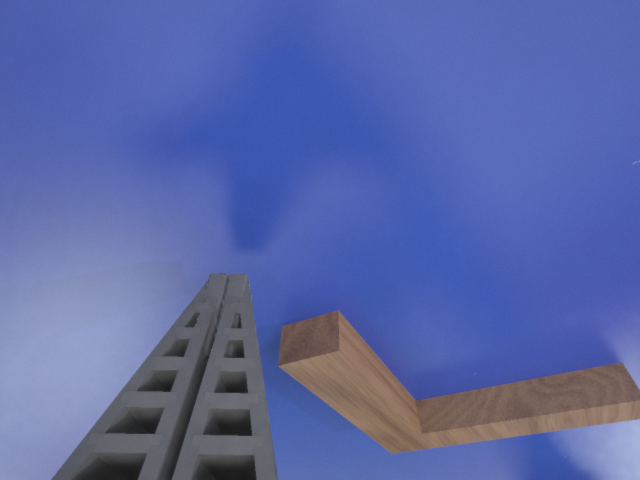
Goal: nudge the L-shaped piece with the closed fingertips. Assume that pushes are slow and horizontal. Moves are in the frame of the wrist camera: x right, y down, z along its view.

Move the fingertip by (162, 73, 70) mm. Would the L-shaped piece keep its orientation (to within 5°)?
No.
